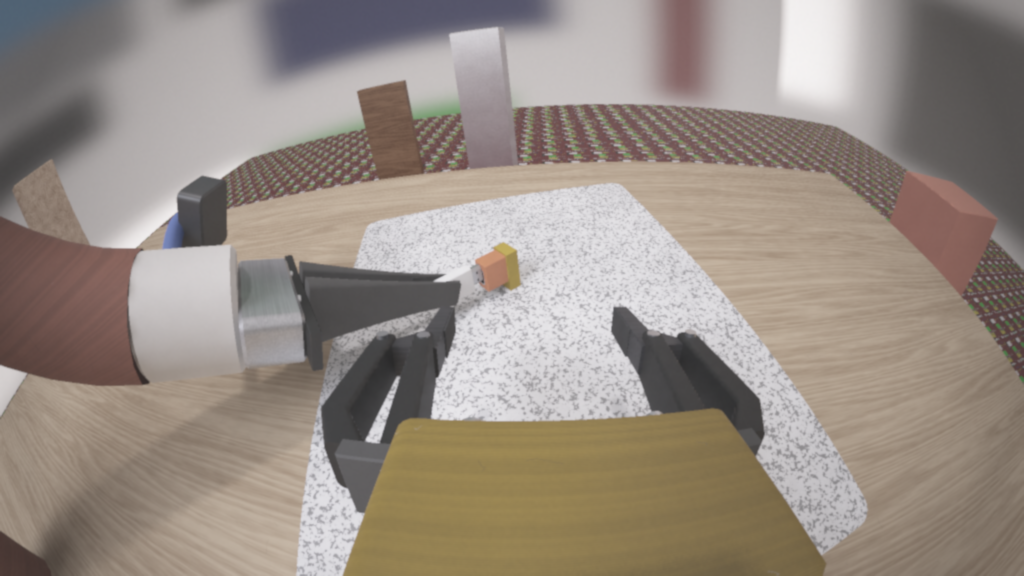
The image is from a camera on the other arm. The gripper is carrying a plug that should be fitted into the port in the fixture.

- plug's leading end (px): [480, 272]
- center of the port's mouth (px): [481, 276]
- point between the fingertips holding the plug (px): [454, 289]
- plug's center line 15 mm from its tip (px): [463, 281]
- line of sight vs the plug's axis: 65 degrees
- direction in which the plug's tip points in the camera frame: [0.76, -0.45, 0.47]
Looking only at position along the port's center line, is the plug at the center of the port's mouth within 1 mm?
yes
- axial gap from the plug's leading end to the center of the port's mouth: 0.3 mm
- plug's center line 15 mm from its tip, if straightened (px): [463, 281]
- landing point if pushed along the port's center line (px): [480, 272]
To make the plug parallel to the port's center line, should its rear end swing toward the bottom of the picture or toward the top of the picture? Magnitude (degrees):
up, 1 degree
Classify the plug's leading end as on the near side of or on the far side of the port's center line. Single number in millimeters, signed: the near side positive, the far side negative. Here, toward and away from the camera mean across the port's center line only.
1.7
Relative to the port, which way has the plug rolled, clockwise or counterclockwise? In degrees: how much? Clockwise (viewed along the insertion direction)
counterclockwise, 2 degrees
